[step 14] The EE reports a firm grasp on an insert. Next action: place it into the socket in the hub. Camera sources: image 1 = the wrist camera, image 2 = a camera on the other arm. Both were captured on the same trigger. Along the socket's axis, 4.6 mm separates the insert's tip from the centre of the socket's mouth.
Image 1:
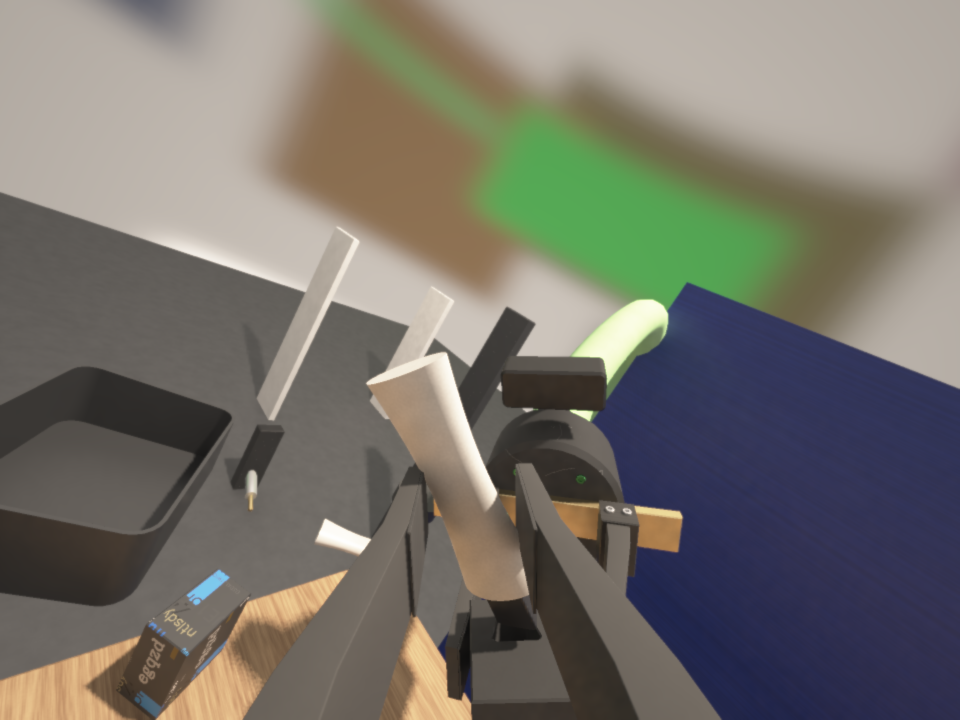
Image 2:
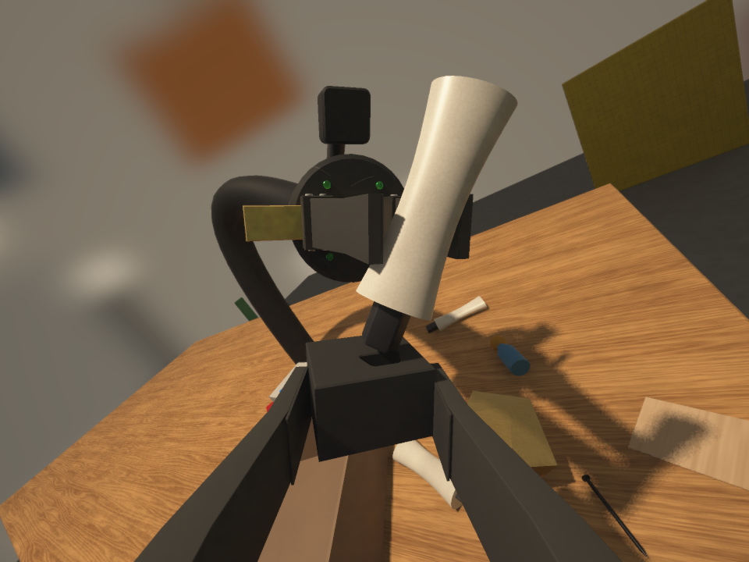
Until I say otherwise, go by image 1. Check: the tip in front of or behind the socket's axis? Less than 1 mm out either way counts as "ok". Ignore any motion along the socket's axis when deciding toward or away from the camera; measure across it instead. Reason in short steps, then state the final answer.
Image 1: tip at [521, 617], socket at [515, 627]
Image 2: tip at [377, 346], socket at [382, 358]
Let g be the gap along the axis, d the offset away from image 1's camera, and s the offset to the right in image 1
s ≈ 2.0 mm
In image 1 it looks 2.9 mm out along the axis: 0.69 g + 0.72 d - 0.01 s = 2.9
In image 2 it looks 4.1 mm out along the axis: 0.89 g - 0.45 d - 0.09 s = 4.1
Solving: g = 4.6 mm, d = -0.4 mm
Final answer: ok
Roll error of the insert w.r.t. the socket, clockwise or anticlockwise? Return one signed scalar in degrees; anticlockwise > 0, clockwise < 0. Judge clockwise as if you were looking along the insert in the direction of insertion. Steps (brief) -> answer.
Across its tip, its midline runs from [504, 614] to [539, 619]
Matched to the socket, that would run from [503, 623] to [539, 610]
So it's rolled about 29° clockwise
Final answer: -29
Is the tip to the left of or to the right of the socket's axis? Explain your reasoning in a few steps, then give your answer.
Tip at [521, 617], socket at [515, 627]
Gap along the axis ≈ 4.6 mm
Pushed straight in, it lands at [521, 628]
Its miss has a component of 6.2 px to the right
Scale that way ≈ 3.04 px/mm
Offset = 6.2 / 3.04 = 2.0 mm
Final answer: Right
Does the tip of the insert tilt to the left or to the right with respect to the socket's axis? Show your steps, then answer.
Tip at [521, 617]
50 mm back along its center line: [461, 489]
If it were straight, that would be at [522, 477]
The difference has a component of 60.0 px to the left
At about 3.28 px/mm, that's 60.0 / 3.28 = 18.3 mm
Its tail end leans asin(18.3 / 50) = 21° that way, so its tip points to the right
Final answer: Right
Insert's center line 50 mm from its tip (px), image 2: [427, 215]
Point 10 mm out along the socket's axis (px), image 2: [382, 332]
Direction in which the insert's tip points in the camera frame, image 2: [-0.34, 0.93, 0.11]
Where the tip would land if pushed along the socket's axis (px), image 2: [377, 358]
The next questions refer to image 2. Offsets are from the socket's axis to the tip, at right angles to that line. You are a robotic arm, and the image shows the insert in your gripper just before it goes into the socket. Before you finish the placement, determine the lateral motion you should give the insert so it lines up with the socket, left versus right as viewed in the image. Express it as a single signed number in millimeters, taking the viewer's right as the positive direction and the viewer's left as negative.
+2.1 mm
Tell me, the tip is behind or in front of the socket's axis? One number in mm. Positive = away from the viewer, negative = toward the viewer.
0.0
